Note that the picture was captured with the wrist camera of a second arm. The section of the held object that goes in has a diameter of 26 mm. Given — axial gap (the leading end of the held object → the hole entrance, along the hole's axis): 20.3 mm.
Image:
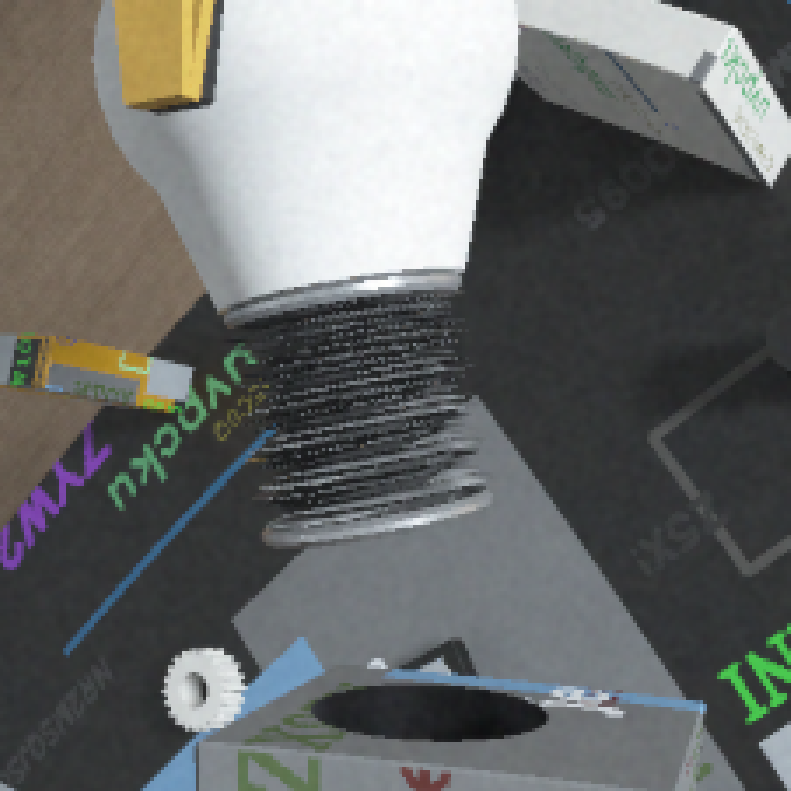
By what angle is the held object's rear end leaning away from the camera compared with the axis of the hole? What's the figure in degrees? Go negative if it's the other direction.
-2
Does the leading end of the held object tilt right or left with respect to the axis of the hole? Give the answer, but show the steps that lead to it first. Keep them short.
Leading end at (378,524)
50 mm back along its center line: (310,79)
If it were straight, that would be at (406,76)
The difference has a component of 94.9 px left
At about 9.61 px/mm, that's 94.9 / 9.61 = 9.9 mm
Its rear end leans asin(9.9 / 50) = 11° that way, so its leading end points right
Final answer: right
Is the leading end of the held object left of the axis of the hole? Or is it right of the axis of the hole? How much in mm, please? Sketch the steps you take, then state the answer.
Leading end at (378,524), hole at (430,709)
Gap along the axis ≈ 20.3 mm
Pushed straight in, it lands at (372,706)
Its miss has a component of 58.0 px left
Scale that way ≈ 8.98 px/mm
Offset = 58.0 / 8.98 = 6.5 mm
Final answer: left, 6.5 mm
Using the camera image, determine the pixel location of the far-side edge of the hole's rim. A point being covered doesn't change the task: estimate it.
(428,684)
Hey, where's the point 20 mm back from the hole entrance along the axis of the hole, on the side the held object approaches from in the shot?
(438,530)
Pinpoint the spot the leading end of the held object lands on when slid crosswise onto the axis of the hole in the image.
(438,527)
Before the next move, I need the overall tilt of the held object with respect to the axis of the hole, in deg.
12°
